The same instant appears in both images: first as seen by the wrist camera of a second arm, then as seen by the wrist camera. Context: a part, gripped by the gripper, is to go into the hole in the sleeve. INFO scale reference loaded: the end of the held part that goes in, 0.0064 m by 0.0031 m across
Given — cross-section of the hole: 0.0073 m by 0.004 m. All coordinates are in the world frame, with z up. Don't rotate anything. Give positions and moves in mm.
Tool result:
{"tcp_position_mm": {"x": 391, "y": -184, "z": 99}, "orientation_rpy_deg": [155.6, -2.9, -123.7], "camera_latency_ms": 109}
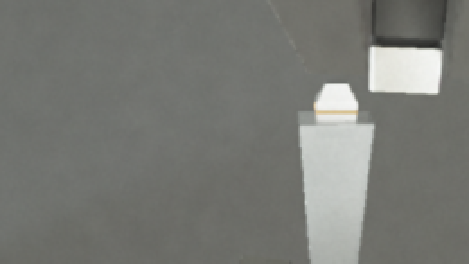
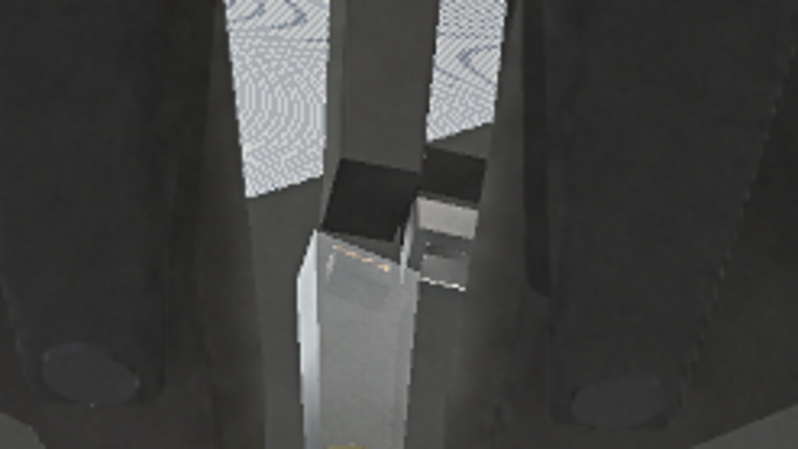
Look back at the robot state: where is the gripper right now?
{"x": 391, "y": -184, "z": 99}
